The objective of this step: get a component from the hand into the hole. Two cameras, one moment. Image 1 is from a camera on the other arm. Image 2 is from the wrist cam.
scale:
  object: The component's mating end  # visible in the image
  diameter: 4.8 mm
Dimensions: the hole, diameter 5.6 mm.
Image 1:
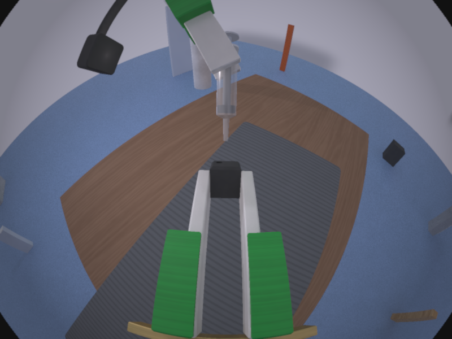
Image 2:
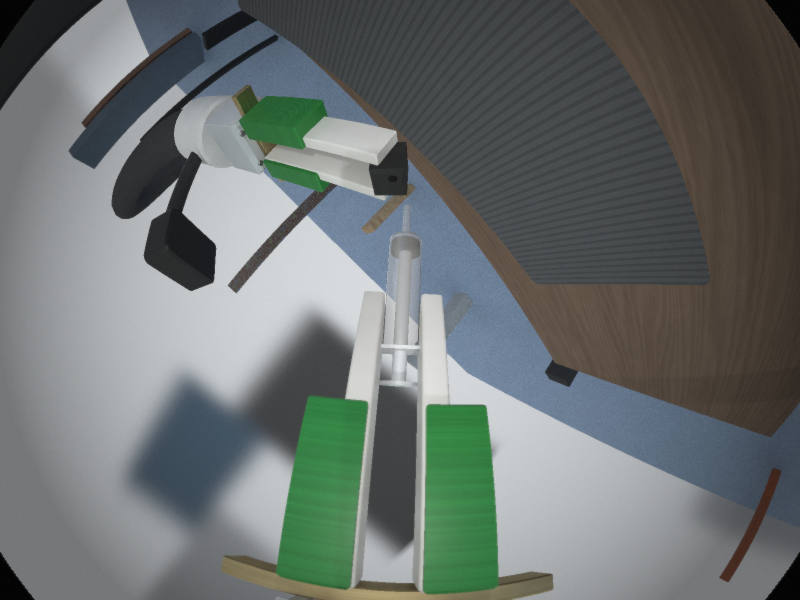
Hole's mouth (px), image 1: (219, 162)
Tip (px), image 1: (225, 140)
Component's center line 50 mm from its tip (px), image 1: (226, 80)
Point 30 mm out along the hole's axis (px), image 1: (219, 124)
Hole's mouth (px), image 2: (392, 178)
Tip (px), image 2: (407, 206)
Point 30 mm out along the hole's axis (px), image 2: (388, 222)
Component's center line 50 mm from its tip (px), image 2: (403, 293)
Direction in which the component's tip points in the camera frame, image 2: [0.05, -0.94, 0.33]
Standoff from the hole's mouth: 16.5 mm
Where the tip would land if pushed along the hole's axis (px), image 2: (408, 184)
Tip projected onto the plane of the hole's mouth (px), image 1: (225, 159)
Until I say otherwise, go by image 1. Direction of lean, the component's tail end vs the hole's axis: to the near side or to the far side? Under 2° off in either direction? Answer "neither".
neither
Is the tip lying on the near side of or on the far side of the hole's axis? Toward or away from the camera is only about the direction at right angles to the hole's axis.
Far side
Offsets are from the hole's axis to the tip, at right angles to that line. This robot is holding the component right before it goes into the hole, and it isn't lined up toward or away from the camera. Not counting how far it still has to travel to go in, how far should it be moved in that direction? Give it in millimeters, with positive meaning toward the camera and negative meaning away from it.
+8.7 mm
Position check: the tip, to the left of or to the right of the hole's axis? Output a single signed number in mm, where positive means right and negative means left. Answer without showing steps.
5.1
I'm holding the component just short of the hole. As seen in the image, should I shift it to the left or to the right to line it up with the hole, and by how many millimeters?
To the left, 5.1 mm
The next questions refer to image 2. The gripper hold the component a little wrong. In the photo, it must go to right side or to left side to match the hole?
Left side
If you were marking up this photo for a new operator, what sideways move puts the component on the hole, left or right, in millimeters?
Left, 9.4 mm
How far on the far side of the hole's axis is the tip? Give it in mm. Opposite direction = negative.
3.8
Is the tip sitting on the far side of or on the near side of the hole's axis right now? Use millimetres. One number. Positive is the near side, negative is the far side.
-3.8
